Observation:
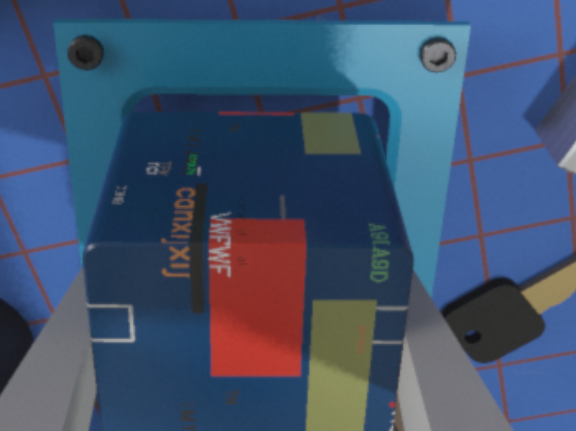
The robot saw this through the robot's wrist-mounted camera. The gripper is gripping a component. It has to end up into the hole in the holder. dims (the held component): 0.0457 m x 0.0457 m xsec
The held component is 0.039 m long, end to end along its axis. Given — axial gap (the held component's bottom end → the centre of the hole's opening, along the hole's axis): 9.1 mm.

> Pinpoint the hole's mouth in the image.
[260, 206]
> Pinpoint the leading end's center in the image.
[248, 217]
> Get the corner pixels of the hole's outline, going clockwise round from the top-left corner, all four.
[129, 96], [393, 97], [373, 302], [144, 301]
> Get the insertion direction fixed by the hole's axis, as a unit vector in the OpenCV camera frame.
[0.01, -0.47, 0.88]
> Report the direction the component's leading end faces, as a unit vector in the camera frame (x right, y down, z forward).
[0.01, -0.47, 0.88]
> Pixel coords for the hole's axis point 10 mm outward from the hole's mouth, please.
[260, 236]
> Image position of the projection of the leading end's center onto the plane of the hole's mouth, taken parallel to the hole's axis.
[248, 191]
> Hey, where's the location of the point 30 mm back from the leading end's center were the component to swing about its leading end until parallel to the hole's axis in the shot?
[247, 326]
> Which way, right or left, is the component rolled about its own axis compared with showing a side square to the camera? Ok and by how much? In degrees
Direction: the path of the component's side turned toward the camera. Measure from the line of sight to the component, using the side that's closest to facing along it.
0 degrees
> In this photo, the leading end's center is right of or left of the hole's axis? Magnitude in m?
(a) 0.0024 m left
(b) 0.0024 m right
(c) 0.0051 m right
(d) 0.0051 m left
a
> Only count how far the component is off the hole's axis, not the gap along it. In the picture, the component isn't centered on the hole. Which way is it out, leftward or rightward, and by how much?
Leftward, 2.4 mm
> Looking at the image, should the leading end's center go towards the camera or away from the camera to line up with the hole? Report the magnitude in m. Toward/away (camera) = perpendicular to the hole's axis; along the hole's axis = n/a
away, 0.0038 m
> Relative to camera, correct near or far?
Far
